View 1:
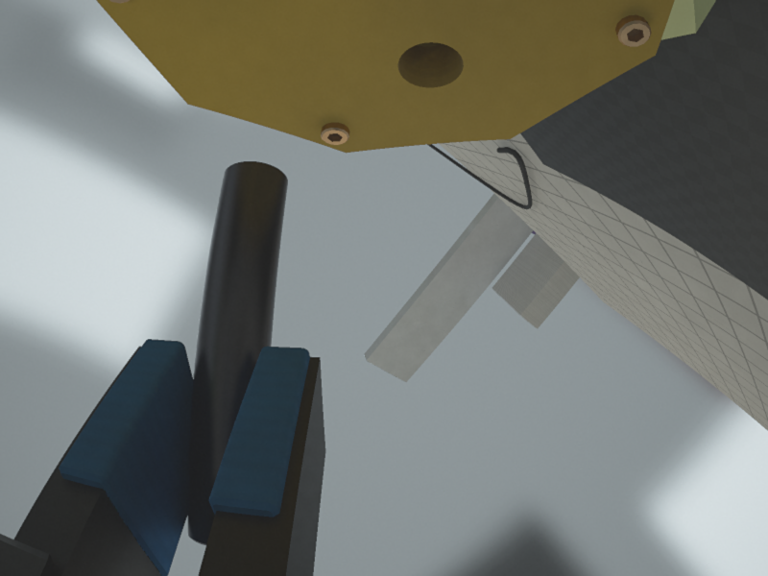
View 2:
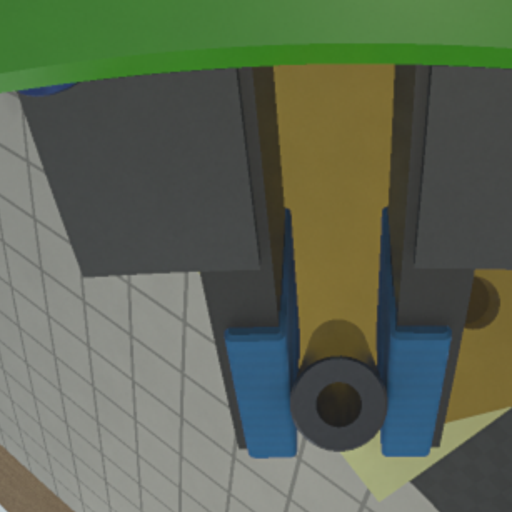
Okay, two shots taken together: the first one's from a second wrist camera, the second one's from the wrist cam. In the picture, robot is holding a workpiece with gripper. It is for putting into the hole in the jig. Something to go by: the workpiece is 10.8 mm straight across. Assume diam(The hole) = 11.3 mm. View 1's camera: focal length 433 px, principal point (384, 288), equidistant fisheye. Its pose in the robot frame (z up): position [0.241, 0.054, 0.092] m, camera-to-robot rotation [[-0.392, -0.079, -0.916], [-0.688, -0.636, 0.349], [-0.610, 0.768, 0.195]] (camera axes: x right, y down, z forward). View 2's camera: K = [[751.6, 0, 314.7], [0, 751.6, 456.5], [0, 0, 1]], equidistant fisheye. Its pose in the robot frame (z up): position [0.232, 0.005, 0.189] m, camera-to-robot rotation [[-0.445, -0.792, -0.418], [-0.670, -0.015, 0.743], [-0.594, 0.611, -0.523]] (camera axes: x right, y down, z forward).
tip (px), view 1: (255, 179)
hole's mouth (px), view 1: (430, 66)
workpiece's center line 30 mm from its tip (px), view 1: (232, 364)
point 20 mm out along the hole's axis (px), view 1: (436, 159)
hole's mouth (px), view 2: (473, 303)
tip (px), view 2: (337, 348)
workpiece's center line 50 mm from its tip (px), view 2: (338, 397)
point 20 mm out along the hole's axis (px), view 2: (493, 311)
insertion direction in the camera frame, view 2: [0.03, -0.28, 0.96]
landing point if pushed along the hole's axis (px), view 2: (337, 335)
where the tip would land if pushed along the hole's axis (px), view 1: (272, 89)
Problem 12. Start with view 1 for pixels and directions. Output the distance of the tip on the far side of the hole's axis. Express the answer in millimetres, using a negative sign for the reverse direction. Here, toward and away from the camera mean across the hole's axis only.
9
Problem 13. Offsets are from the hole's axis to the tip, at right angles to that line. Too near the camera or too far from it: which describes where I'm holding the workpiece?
Too far from it.
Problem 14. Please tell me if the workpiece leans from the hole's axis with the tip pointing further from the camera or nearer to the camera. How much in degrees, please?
further, 1°
